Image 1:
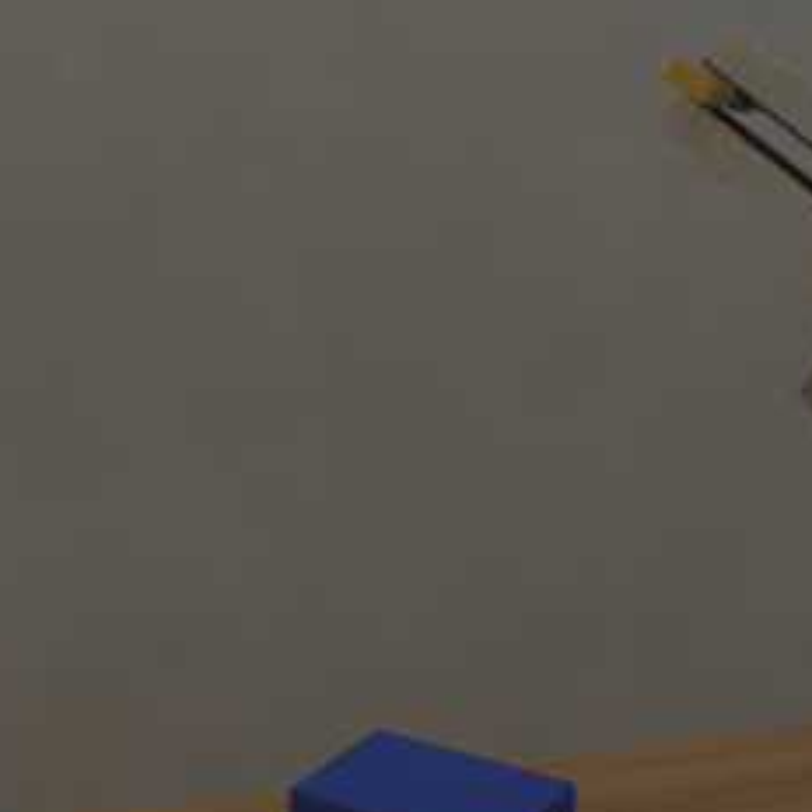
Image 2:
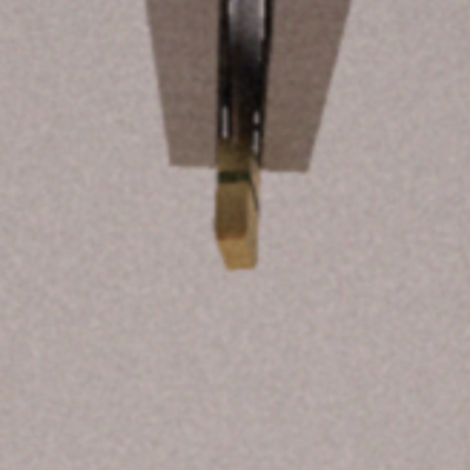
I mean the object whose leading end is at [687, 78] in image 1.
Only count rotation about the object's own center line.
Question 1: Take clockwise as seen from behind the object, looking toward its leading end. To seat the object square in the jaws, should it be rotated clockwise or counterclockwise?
Counterclockwise
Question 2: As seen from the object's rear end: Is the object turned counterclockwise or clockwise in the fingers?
Clockwise
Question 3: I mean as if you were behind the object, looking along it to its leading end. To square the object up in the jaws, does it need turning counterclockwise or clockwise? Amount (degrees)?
Counterclockwise, 11°
